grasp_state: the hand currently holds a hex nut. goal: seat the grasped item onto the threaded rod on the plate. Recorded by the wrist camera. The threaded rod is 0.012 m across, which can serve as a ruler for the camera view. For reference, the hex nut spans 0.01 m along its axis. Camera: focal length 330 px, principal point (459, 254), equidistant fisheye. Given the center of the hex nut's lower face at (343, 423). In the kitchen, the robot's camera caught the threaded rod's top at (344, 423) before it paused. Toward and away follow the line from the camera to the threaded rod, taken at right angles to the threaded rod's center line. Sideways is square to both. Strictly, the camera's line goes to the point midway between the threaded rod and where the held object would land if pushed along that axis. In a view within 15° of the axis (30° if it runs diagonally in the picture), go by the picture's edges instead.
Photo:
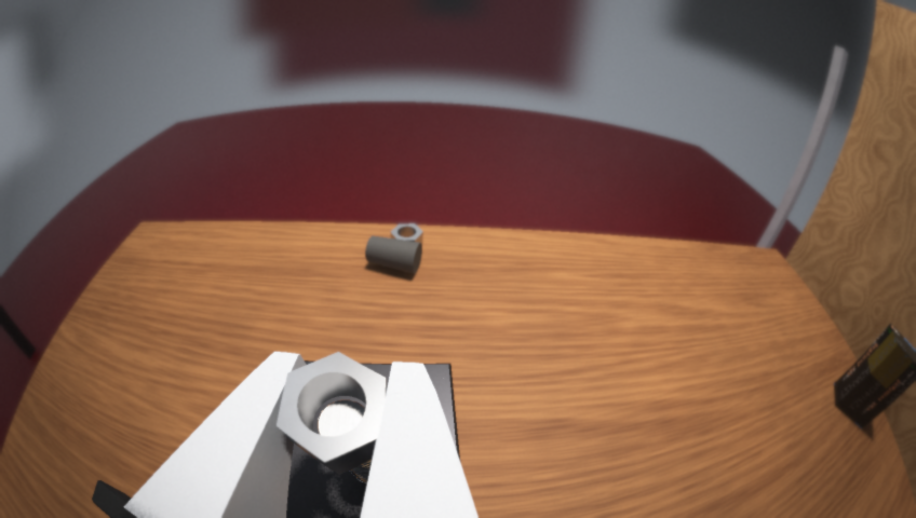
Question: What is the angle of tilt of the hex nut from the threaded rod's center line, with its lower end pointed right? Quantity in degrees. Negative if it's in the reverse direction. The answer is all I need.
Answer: 0

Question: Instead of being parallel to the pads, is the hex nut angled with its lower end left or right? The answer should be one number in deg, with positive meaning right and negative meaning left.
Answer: -4

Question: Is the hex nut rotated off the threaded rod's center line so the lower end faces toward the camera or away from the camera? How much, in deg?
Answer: 0 degrees

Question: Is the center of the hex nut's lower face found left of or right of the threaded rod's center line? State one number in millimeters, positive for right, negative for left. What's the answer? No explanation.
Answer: -0.1

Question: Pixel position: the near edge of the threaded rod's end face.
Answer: (358, 446)

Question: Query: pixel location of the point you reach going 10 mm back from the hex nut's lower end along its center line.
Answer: (331, 403)

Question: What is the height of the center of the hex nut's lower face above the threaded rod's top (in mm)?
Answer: 0.2 mm

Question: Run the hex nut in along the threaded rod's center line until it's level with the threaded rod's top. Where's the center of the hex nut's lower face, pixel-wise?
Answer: (343, 423)

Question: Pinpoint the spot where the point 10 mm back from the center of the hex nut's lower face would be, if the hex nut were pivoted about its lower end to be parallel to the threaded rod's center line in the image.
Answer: (331, 403)

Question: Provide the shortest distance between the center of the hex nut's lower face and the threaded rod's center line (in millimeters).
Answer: 0.2 mm
